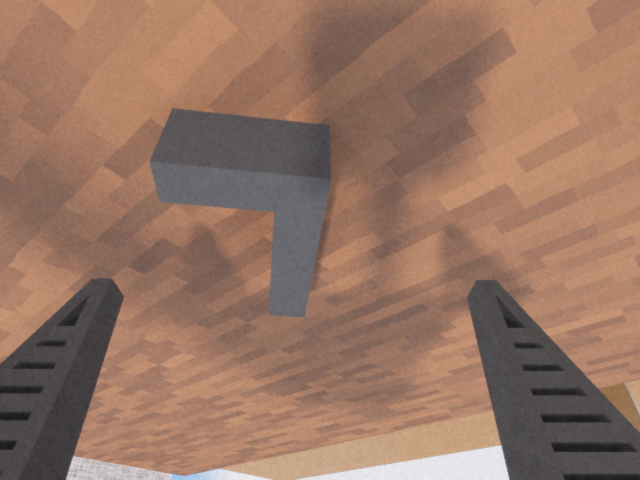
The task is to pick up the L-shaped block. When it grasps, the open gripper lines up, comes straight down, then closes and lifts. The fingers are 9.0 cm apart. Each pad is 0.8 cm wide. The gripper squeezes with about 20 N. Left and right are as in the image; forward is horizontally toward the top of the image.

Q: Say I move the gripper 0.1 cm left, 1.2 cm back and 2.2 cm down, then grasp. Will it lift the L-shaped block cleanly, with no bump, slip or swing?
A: No

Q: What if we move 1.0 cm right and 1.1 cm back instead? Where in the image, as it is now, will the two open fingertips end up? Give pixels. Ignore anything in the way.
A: (168, 309) and (495, 310)

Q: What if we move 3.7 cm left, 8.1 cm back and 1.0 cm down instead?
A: (111, 372) and (323, 373)
